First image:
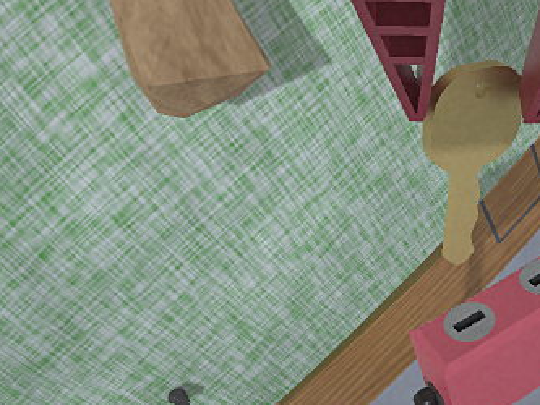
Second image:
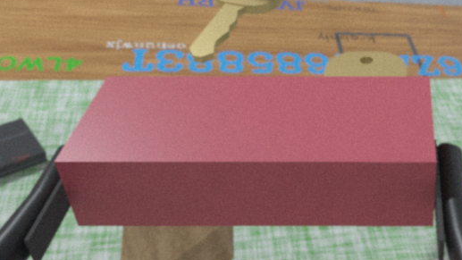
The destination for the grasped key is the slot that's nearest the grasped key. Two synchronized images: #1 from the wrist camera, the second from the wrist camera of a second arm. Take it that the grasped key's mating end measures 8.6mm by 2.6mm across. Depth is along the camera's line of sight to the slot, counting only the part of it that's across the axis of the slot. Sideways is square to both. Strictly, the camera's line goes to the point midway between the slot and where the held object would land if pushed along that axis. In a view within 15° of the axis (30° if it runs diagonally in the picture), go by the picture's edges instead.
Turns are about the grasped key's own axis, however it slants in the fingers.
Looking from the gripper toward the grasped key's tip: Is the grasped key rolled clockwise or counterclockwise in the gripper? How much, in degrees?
Counterclockwise, 27°
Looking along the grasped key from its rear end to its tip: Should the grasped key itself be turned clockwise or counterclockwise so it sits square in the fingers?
Clockwise
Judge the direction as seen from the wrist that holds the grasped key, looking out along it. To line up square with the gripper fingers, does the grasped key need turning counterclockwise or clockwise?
Clockwise
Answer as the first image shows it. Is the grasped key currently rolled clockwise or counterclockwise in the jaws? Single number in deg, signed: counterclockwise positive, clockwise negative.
27
